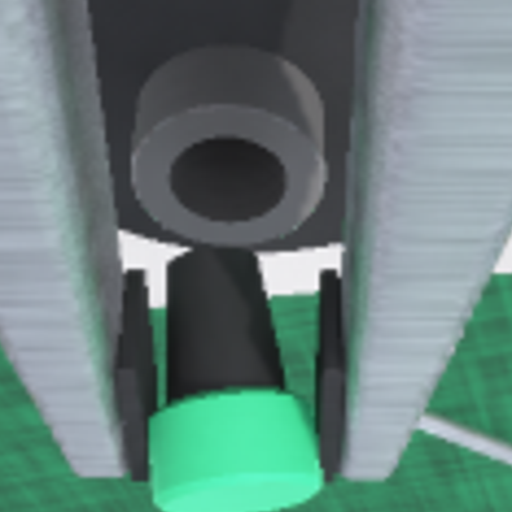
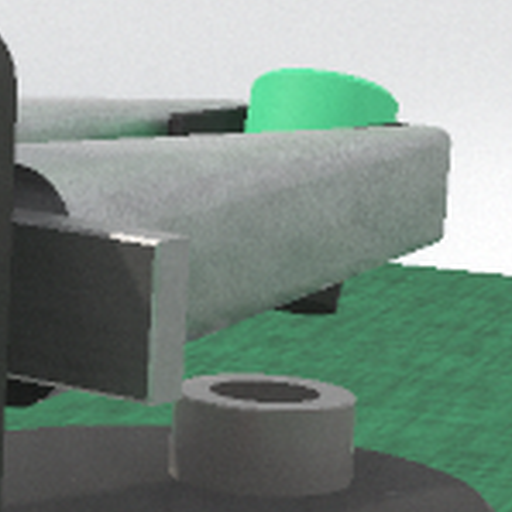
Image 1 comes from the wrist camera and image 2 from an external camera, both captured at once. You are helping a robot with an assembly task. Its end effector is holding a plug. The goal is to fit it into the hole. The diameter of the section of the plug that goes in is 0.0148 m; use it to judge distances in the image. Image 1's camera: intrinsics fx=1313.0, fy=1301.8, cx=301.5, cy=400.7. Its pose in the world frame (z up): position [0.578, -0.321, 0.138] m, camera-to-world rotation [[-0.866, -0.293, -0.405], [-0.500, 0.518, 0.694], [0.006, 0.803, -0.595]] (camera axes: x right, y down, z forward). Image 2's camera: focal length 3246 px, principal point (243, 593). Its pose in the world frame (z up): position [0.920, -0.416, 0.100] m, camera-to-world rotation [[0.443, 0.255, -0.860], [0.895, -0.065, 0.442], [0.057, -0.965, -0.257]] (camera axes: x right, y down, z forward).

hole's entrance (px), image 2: (265, 391)
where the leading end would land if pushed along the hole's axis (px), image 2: (287, 390)
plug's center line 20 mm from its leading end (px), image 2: (314, 166)
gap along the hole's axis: 0.0122 m
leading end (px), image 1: (212, 264)
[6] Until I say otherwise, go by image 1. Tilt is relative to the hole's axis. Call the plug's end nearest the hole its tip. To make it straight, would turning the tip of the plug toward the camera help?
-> No
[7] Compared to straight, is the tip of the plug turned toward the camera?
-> Yes
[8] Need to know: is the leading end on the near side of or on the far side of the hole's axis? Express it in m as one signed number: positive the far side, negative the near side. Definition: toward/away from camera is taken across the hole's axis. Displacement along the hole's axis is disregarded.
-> +0.0032
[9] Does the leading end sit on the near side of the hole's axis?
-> no
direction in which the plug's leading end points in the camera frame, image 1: [-0.12, -0.95, 0.27]
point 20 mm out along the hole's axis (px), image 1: (223, 294)
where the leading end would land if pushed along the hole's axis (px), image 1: (215, 197)
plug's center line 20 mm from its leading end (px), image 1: (229, 412)
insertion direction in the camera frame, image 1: [-0.01, -0.80, 0.60]
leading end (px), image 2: (293, 305)
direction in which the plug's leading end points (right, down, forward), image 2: [-0.15, 0.98, -0.11]
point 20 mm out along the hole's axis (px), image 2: (273, 250)
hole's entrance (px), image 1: (228, 181)
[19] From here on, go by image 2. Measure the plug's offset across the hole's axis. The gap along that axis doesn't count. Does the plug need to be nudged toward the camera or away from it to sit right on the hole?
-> Toward it
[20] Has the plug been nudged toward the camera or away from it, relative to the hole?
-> Away from it
